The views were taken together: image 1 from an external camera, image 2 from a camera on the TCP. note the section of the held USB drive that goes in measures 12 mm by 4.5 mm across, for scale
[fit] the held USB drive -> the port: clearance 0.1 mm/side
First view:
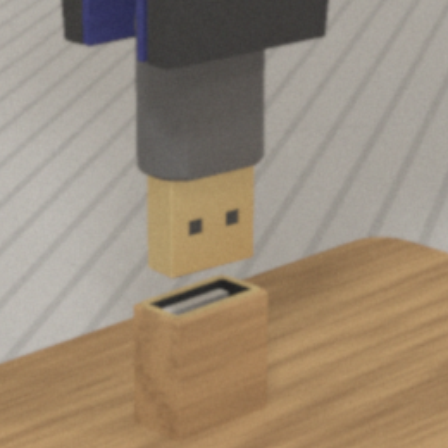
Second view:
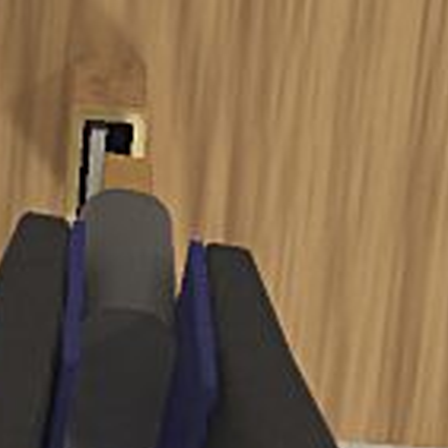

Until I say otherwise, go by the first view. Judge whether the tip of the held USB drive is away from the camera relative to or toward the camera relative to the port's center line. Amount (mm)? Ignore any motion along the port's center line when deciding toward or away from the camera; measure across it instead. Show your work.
The first view: tip at (200, 262), port at (200, 296)
The second view: tip at (117, 214), port at (104, 180)
Let g be the gap along the axis, d the offset away from the first view's camera, and s the offset to the right in the first view
s ≈ 0.0 mm
In the first view it looks 3.9 mm out along the axis: 0.93 g + 0.38 d = 3.9
In the second view it looks 3.1 mm out along the axis: 0.36 g - 0.7 d - 0.61 s = 3.1
Solving: g = 5.0 mm, d = -1.9 mm
Answer: toward, 1.9 mm
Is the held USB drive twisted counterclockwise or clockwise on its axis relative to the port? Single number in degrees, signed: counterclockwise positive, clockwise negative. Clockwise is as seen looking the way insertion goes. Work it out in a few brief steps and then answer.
Across its tip, its midline runs from (159, 274) to (241, 251)
Matched to the port, that would run from (162, 275) to (237, 250)
So it's rolled about 6° clockwise
Answer: -6
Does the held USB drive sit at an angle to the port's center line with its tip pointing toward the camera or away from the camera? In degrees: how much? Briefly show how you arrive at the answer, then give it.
If it were straight, the held USB drive would be seen about 69° from end-on
It's seen about 69° from end-on
Its back end leans 69 - 69 = 0°
Answer: 0°
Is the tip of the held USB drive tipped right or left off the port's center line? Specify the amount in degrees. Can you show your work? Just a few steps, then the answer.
Tip at (200, 262)
20 mm back along its center line: (200, 98)
If it were straight, that would be at (200, 98)
The difference has a component of 0.0 px left
At about 9.19 px/mm, that's 0.0 / 9.19 = 0.0 mm
Its back end leans asin(0.0 / 20) = 0° that way
Answer: 0°
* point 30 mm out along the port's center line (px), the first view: (199, 51)
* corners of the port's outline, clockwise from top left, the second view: (84, 118), (134, 122), (124, 241), (74, 238)
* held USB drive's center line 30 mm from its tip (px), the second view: (115, 356)
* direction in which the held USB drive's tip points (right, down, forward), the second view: [0.01, -0.26, 0.97]
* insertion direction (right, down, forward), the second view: [0.01, -0.26, 0.97]
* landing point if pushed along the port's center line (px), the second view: (117, 194)
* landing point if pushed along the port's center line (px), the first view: (200, 302)
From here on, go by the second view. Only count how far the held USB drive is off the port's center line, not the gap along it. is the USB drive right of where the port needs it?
yes
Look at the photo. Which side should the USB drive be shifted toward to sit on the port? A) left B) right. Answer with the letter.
A
